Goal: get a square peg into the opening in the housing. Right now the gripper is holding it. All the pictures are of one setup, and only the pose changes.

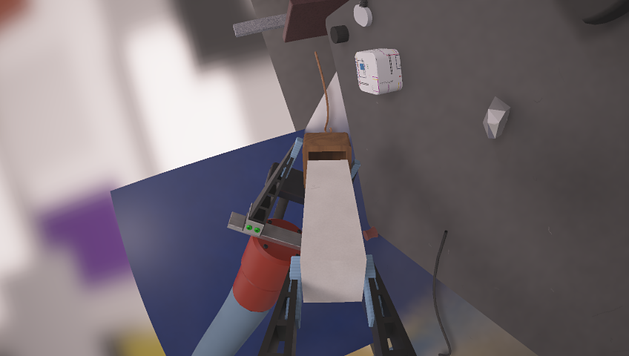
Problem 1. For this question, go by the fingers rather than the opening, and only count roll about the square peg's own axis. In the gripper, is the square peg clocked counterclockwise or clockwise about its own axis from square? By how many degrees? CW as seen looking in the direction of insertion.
0°
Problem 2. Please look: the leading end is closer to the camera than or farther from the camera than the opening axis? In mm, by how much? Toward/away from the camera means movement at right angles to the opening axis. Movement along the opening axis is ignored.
0.0 mm
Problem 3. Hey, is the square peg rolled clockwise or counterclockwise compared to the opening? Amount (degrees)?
0°
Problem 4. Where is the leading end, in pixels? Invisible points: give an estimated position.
[327, 177]
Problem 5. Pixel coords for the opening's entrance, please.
[327, 168]

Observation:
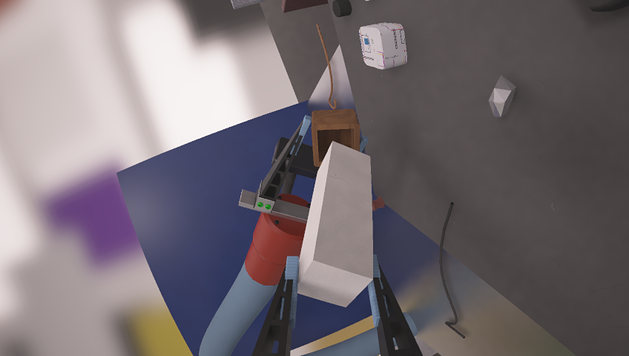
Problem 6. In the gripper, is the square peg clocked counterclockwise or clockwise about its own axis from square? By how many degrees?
clockwise, 22°
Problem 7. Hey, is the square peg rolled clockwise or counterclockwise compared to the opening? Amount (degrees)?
clockwise, 24°
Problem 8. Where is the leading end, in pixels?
[343, 164]
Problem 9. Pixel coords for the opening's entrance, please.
[336, 145]

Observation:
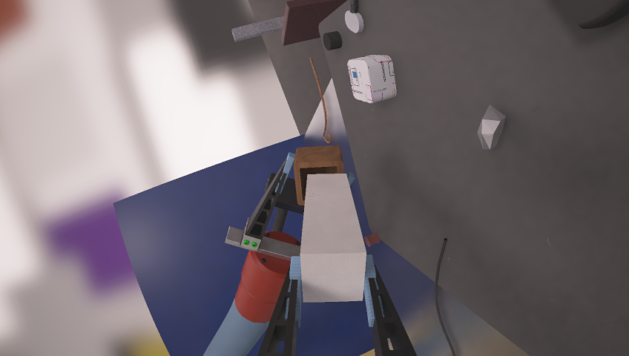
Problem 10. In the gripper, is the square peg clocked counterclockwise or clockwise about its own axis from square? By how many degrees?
0°
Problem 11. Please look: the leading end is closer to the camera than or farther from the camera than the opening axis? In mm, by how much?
farther, 2.2 mm
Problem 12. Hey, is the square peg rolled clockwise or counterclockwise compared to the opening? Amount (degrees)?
clockwise, 2°
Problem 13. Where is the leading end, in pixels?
[327, 191]
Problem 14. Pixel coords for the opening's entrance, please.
[319, 183]

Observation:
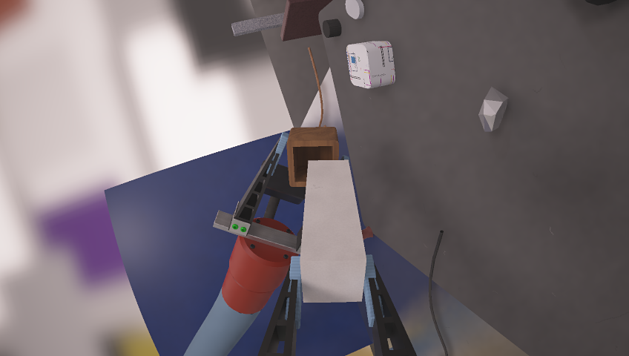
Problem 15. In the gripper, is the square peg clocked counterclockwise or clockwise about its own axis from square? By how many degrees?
0°
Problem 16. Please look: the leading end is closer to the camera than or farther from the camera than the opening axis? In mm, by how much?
farther, 8.3 mm
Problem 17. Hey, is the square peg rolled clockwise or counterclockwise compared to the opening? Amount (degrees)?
0°
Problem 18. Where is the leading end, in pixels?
[328, 177]
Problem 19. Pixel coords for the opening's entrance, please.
[313, 164]

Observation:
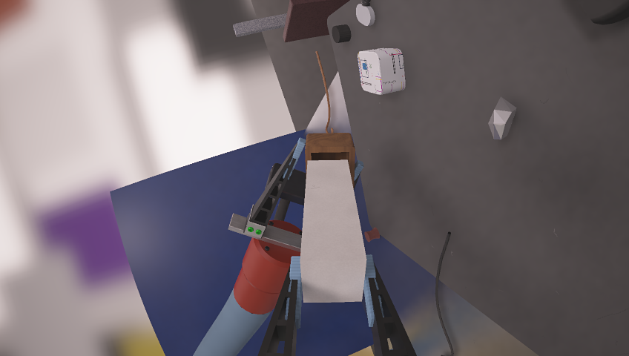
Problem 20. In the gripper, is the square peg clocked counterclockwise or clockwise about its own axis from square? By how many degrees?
0°
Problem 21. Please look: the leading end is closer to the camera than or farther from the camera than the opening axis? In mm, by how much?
farther, 0.8 mm
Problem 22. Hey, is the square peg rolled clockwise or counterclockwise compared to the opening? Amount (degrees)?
0°
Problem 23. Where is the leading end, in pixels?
[327, 177]
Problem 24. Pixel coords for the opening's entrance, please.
[330, 169]
